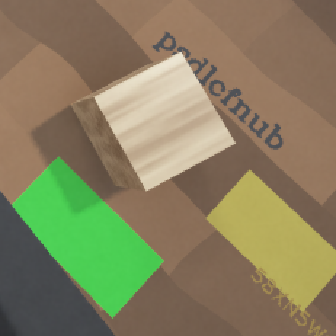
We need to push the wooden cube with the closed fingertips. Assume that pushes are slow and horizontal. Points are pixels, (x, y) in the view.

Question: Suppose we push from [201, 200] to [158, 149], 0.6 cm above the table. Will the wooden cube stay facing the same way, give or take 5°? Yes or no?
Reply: Yes
